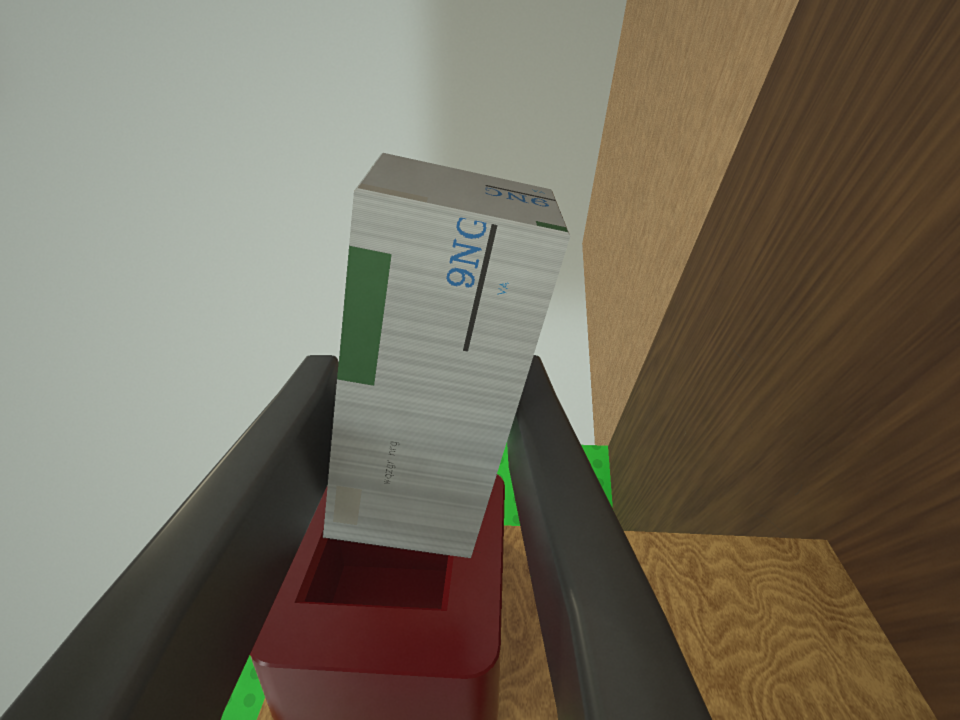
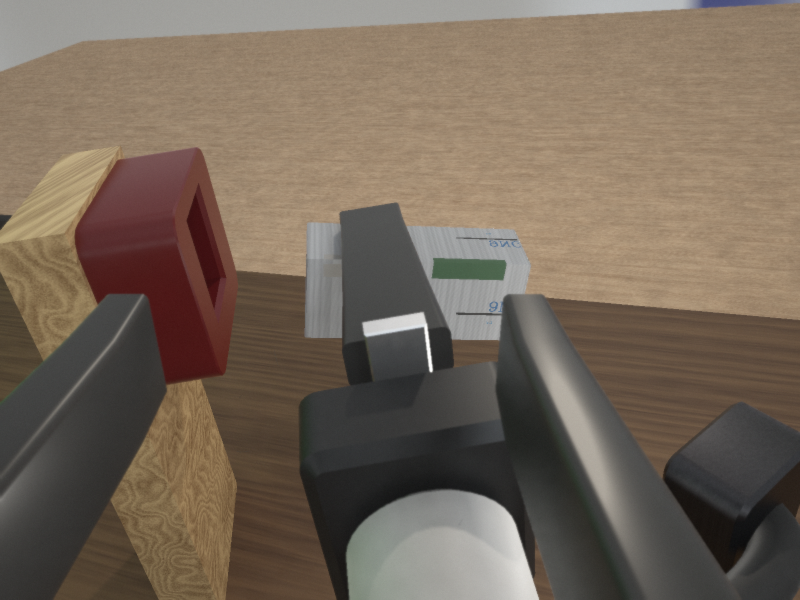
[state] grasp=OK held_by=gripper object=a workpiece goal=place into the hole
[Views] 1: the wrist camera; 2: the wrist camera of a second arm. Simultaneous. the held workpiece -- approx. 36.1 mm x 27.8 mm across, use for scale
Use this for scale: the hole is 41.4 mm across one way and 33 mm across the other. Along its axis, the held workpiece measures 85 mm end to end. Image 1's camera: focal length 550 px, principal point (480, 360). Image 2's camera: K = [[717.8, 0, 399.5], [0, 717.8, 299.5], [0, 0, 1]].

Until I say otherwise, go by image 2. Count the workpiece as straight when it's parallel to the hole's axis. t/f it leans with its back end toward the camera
false
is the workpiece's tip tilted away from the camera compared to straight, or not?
no
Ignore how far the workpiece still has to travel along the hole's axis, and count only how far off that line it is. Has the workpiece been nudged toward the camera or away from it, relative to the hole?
Toward it
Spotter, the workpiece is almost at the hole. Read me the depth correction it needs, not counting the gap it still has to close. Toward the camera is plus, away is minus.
-7 mm
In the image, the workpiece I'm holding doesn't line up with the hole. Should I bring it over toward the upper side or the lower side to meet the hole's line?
upper
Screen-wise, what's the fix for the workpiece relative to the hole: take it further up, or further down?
Take it further up on the screen.
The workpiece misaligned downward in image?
Yes
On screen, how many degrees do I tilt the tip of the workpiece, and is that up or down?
11°, down
